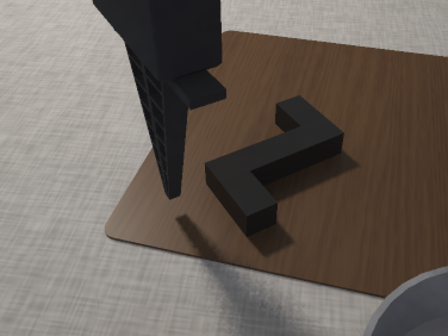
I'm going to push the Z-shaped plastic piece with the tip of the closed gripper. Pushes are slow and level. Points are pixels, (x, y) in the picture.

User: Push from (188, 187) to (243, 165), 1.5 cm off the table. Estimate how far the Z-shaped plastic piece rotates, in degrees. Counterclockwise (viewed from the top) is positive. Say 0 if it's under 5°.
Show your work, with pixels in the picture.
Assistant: In the picture, it goes mostly right.
The center of mass is at (276, 157). Projected to the push's height, it's at (276, 152).
The push's line passes through the center of mass.
Pushing right, through the center of mass, slides it with almost no turn.
Answer: 0
